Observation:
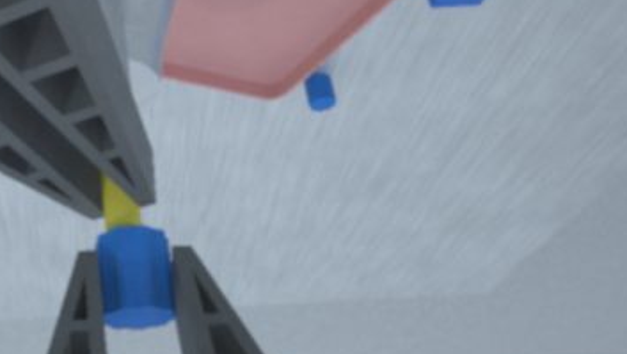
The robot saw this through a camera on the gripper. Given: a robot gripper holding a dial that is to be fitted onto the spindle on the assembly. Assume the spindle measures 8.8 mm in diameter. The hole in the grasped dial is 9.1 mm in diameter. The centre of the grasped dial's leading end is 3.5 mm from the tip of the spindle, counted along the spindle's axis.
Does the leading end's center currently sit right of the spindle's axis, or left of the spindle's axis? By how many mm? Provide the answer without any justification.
1.5 mm right

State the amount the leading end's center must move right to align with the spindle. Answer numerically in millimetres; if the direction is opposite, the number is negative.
-1.5

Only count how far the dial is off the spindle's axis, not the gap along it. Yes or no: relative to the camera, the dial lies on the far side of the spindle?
No

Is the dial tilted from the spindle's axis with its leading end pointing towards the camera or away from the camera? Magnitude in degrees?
0°

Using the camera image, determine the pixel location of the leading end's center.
[131, 239]

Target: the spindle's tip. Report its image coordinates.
[124, 231]

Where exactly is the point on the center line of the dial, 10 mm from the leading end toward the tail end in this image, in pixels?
[134, 279]

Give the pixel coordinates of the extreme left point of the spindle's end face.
[105, 232]

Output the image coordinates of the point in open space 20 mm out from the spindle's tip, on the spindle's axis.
[131, 311]

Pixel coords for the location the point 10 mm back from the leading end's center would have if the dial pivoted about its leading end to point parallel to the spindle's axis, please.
[134, 279]

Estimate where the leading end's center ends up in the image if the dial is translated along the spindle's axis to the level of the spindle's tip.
[129, 225]
